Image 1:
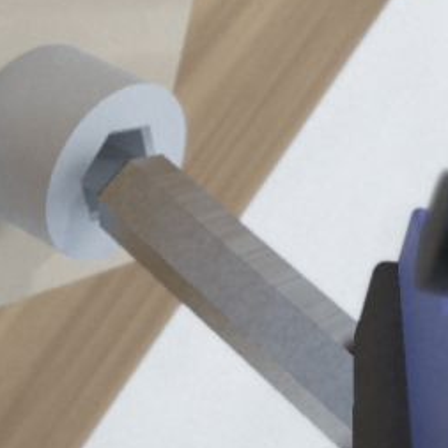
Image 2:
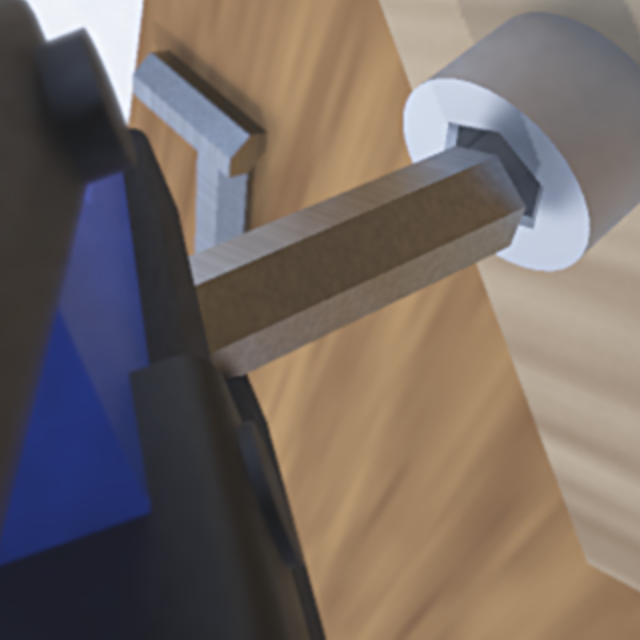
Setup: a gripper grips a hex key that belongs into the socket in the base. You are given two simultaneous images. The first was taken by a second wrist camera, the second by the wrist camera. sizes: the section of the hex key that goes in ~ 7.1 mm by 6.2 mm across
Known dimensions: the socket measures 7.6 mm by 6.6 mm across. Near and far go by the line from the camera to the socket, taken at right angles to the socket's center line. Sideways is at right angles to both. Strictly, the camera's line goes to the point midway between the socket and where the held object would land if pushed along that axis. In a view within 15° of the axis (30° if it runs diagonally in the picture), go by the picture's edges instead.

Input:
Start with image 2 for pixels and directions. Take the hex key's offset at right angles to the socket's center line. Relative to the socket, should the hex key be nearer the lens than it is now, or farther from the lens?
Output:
Farther
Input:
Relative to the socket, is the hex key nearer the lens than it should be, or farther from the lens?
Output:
Nearer
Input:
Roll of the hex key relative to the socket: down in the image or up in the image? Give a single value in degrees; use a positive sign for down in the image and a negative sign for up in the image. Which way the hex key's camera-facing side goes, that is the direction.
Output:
0.5
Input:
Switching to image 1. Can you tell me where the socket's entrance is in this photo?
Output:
(120, 172)
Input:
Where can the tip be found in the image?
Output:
(127, 186)
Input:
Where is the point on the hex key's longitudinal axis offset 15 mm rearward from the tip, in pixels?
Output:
(266, 311)
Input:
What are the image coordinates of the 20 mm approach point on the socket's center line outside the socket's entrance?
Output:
(328, 280)
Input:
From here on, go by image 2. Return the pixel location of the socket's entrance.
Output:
(490, 174)
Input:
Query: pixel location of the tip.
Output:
(486, 193)
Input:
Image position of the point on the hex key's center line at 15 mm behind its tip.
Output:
(315, 270)
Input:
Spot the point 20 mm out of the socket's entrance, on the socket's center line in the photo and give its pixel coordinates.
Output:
(282, 346)
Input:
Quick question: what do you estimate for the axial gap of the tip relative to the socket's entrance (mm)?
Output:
2.0
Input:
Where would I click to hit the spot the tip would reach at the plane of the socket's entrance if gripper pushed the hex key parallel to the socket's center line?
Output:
(505, 177)
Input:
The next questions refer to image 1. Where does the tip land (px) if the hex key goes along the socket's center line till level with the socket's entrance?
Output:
(108, 176)
